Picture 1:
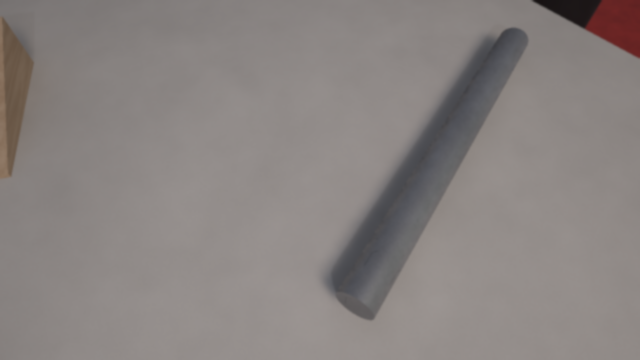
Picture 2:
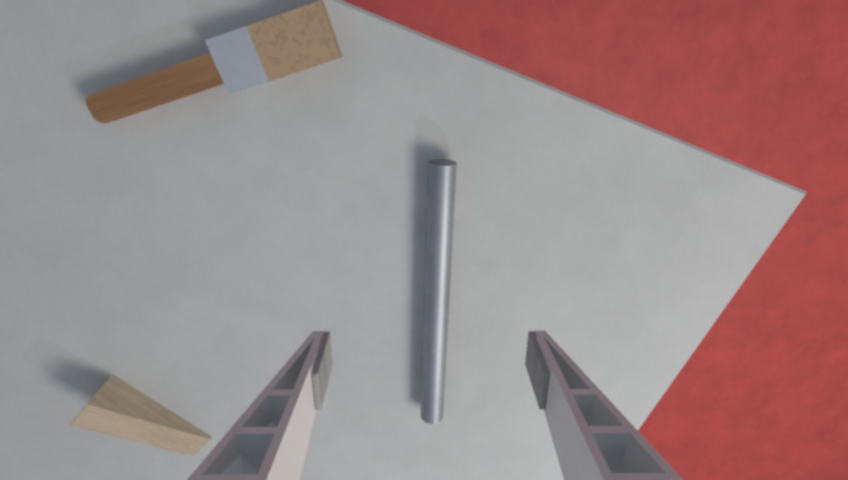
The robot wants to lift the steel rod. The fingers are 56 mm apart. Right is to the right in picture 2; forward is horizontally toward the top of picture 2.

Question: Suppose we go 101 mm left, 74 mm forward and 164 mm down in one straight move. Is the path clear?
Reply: Yes.
